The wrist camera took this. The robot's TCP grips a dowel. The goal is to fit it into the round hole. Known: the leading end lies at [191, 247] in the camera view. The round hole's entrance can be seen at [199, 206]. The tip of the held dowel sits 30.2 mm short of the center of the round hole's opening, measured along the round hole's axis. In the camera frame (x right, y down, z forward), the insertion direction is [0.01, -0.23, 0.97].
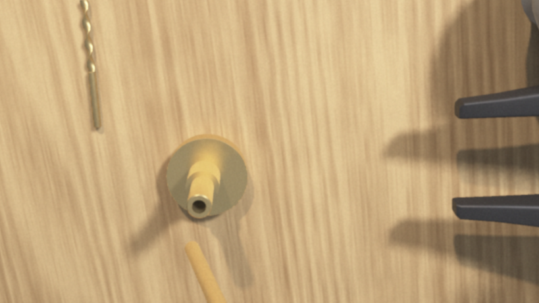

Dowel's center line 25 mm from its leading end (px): [214, 297]
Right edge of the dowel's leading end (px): [198, 248]
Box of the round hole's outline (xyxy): [191, 199, 206, 213]
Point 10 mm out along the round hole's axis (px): [196, 218]
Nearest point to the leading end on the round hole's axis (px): [191, 248]
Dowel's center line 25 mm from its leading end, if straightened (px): [182, 298]
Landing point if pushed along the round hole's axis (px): [199, 206]
